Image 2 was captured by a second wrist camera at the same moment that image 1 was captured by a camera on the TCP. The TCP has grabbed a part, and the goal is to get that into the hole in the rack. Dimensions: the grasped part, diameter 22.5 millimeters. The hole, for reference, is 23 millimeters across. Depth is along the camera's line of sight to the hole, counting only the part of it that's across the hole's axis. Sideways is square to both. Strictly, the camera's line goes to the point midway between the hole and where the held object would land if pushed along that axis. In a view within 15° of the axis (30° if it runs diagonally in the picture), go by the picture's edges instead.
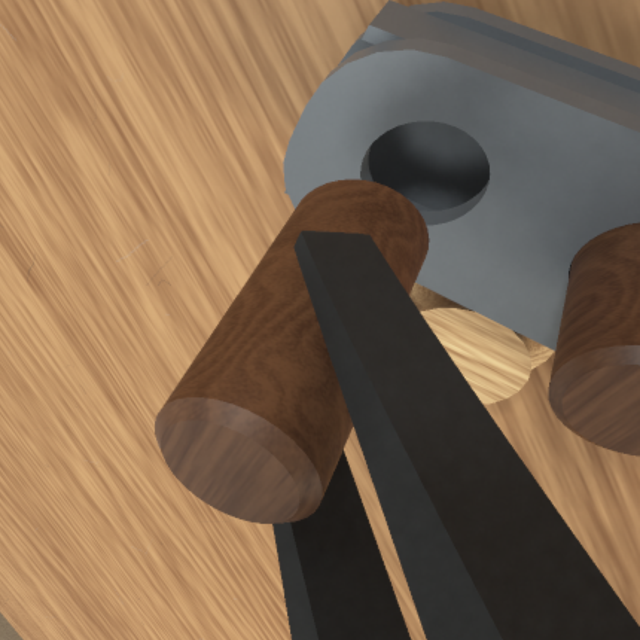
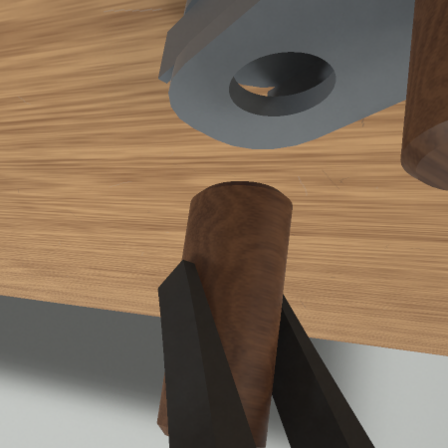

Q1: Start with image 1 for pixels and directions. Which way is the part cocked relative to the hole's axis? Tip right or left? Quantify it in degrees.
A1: Right, 0.1°
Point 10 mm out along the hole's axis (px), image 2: [274, 124]
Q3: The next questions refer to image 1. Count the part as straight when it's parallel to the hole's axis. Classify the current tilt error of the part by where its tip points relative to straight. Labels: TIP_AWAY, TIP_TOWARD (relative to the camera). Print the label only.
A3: TIP_TOWARD
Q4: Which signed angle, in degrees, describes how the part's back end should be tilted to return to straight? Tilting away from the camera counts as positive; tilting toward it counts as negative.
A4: -1.5°
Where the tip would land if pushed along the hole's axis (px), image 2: [256, 95]
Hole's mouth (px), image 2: [279, 87]
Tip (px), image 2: [240, 198]
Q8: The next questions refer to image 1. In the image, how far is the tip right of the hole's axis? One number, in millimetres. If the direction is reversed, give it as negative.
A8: -5.2
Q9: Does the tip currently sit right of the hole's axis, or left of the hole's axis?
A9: Left
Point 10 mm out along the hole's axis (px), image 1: [409, 200]
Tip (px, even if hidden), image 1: [359, 230]
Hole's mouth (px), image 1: [421, 175]
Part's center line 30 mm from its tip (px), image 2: [224, 321]
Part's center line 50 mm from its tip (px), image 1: [248, 432]
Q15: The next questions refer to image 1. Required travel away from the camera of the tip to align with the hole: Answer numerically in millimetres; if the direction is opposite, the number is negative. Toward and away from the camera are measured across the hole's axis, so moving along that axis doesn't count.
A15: 2.1
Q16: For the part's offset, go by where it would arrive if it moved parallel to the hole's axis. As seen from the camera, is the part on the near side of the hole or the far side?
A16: near
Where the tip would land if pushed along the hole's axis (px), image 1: [399, 157]
